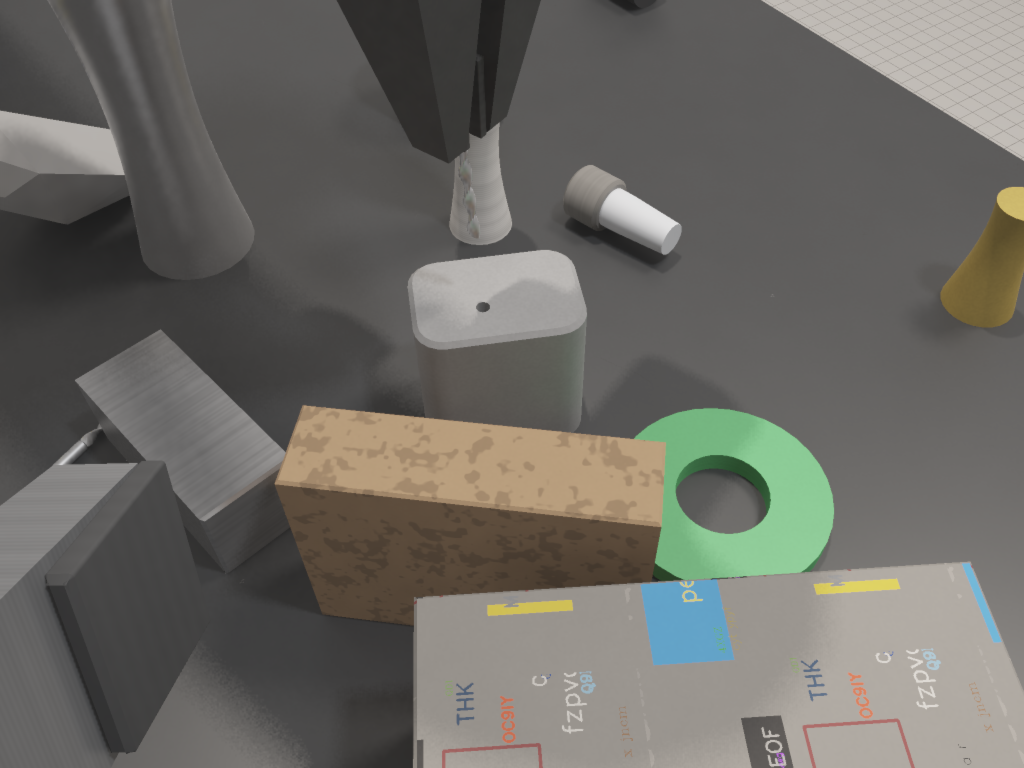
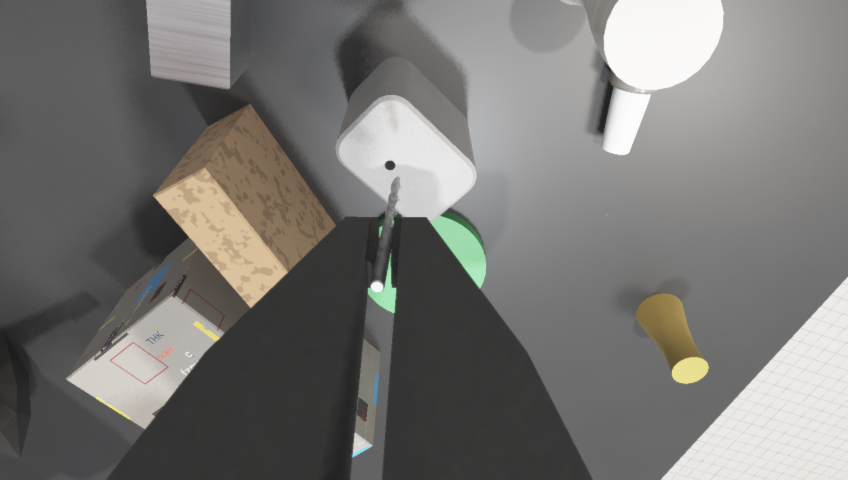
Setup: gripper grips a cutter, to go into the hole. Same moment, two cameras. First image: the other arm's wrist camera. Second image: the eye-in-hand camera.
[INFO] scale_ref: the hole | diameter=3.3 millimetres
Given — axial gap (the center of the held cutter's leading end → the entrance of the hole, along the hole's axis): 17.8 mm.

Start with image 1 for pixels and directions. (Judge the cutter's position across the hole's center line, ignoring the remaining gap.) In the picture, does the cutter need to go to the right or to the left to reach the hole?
It needs to go to the right.
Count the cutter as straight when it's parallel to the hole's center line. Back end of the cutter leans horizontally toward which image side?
Left
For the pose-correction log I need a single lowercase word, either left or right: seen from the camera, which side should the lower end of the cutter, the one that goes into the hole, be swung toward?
left
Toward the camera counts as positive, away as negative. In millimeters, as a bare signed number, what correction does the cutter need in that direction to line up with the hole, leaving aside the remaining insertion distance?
5
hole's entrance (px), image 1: (483, 307)
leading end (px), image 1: (474, 235)
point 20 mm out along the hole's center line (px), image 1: (479, 241)
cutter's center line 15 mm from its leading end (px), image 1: (466, 180)
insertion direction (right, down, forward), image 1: [0.02, 0.64, 0.77]
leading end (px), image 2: (397, 181)
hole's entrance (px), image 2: (390, 165)
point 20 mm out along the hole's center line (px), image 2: (386, 197)
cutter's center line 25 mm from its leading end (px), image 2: (389, 224)
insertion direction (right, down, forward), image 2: [0.00, -0.53, 0.85]
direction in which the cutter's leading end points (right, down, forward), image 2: [0.04, -0.49, 0.87]
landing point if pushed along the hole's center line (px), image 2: (399, 154)
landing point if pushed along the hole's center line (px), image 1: (478, 293)
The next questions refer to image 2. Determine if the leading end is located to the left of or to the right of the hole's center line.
right
